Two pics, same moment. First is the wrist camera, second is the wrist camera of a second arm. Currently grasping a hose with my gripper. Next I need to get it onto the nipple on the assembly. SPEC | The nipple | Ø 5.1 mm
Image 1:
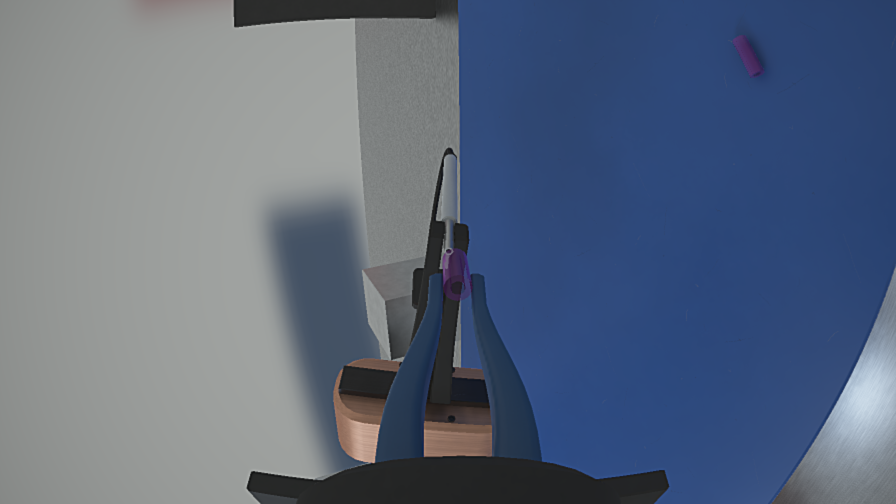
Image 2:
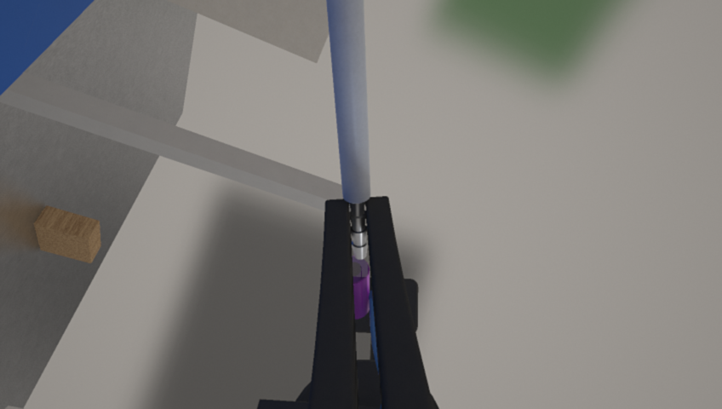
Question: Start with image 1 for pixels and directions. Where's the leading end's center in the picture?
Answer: [454, 259]
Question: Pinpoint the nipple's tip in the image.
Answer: [448, 251]
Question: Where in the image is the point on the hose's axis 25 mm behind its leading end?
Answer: [457, 285]
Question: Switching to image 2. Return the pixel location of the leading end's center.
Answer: [353, 268]
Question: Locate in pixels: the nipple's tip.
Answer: [360, 255]
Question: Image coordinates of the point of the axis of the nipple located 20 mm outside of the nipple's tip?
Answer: [362, 296]
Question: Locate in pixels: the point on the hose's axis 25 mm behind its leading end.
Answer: [355, 303]
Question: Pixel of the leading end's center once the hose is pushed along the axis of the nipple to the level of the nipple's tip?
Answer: [352, 254]
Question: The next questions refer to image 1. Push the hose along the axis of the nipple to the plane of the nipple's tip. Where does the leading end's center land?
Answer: [454, 250]
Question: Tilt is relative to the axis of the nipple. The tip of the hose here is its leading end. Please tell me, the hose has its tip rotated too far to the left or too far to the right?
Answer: Too far to the left.
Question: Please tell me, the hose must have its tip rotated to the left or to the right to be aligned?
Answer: To the right.
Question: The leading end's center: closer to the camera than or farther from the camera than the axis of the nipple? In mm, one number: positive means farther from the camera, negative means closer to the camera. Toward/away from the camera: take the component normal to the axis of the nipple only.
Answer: 0
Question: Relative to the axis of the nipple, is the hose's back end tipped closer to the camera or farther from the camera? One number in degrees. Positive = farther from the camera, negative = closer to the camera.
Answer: -13
